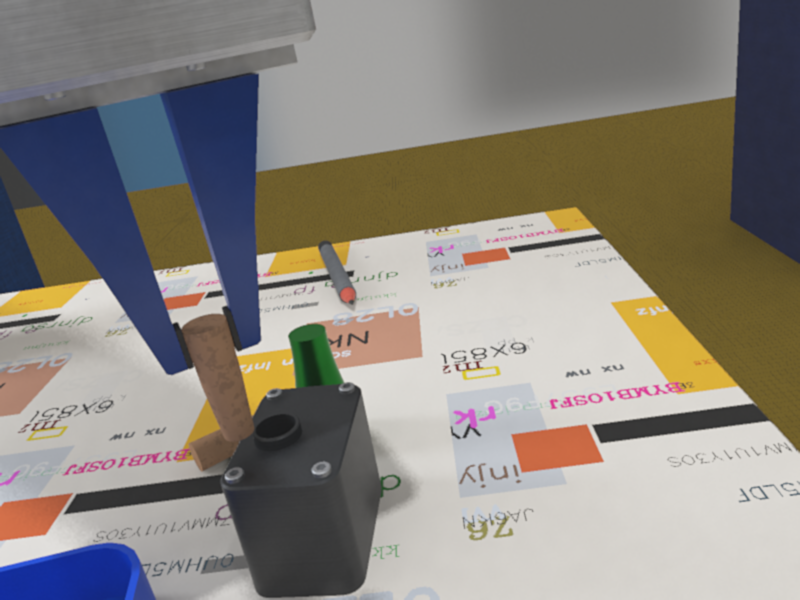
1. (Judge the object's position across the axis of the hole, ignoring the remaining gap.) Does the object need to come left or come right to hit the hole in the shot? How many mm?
Right, 12.1 mm
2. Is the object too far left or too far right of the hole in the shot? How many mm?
Left, 12.1 mm
